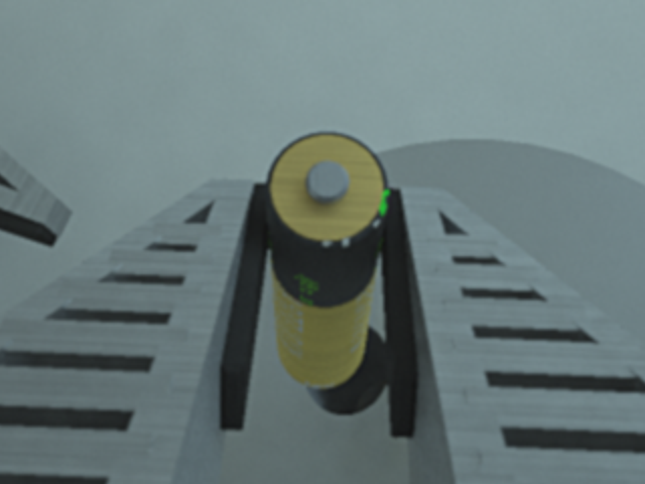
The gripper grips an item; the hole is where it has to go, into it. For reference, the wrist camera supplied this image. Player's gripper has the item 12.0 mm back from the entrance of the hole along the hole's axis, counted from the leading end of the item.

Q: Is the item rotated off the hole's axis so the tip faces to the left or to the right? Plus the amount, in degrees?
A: left, 15°

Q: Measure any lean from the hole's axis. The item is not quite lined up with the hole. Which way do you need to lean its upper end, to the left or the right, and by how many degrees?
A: To the left, 15°

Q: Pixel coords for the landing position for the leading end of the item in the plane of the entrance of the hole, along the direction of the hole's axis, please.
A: (344, 370)

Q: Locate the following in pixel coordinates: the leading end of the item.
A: (320, 342)

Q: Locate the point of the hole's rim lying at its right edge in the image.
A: (390, 363)

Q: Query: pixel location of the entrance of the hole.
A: (346, 366)

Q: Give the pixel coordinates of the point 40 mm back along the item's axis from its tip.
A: (326, 205)
